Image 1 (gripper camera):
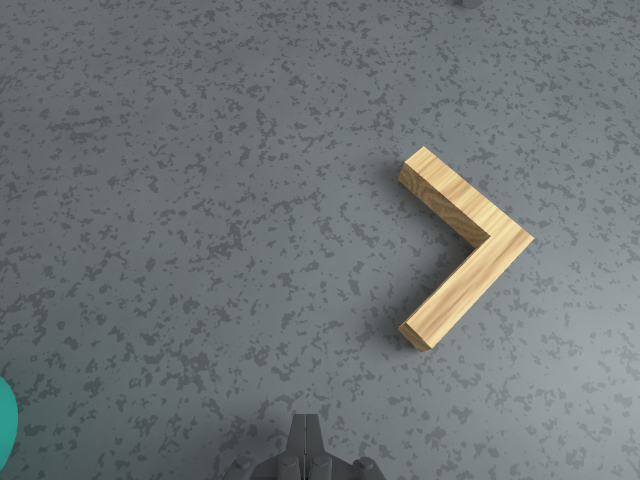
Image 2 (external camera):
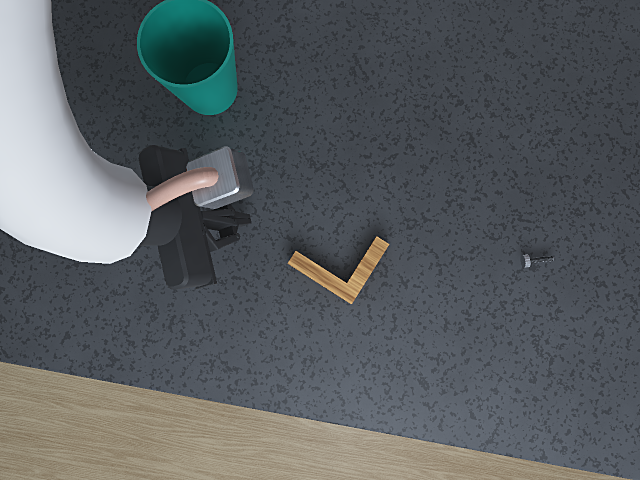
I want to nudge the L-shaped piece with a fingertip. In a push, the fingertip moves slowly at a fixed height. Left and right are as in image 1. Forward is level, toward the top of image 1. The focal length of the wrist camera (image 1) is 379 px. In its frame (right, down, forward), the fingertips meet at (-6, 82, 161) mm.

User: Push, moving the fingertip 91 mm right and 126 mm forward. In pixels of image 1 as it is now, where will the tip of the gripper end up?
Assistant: (472, 179)

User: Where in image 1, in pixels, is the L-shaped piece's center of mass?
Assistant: (458, 244)

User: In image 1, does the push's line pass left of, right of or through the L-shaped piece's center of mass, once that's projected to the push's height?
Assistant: Left of it

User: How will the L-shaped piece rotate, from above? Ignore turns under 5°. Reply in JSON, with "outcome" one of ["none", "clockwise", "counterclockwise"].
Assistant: {"outcome": "clockwise"}

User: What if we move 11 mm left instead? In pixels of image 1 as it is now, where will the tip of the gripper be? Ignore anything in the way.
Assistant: (280, 433)
